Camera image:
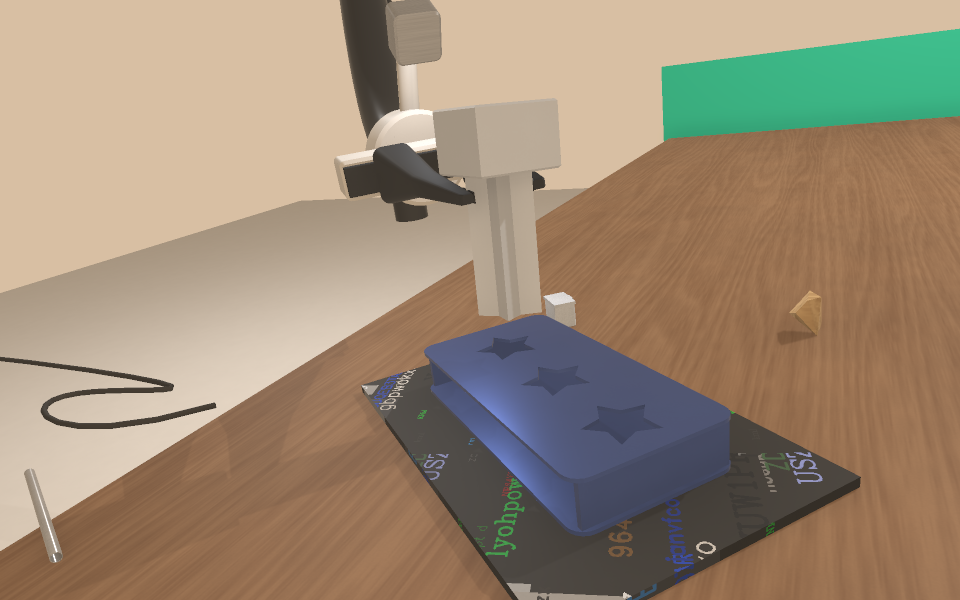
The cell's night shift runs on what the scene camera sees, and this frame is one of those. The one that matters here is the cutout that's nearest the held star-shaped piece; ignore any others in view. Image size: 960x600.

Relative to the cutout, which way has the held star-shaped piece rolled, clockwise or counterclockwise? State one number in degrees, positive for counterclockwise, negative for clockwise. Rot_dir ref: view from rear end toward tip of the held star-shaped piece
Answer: 4

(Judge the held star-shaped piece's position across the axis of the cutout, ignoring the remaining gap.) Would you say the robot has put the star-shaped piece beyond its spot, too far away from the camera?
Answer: No

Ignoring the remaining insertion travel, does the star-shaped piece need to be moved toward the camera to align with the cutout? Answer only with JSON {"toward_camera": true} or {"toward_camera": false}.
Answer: {"toward_camera": false}

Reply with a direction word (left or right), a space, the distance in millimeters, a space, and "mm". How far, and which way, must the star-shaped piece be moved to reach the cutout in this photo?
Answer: left 4.3 mm

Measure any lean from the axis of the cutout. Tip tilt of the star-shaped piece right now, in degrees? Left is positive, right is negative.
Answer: +2°

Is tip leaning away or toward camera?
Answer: toward

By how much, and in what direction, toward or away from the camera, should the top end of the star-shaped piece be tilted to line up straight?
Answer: 2° toward the camera

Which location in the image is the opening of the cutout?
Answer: (507, 346)

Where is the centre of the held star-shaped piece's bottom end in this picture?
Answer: (511, 310)

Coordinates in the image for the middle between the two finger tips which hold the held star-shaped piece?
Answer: (503, 191)

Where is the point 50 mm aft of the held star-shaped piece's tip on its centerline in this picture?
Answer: (502, 210)

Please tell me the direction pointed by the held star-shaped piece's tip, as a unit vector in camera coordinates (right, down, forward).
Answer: [0.09, 0.95, 0.30]

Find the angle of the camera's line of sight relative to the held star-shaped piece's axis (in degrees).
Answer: 73°

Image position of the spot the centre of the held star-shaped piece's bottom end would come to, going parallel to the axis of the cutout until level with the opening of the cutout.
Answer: (516, 354)
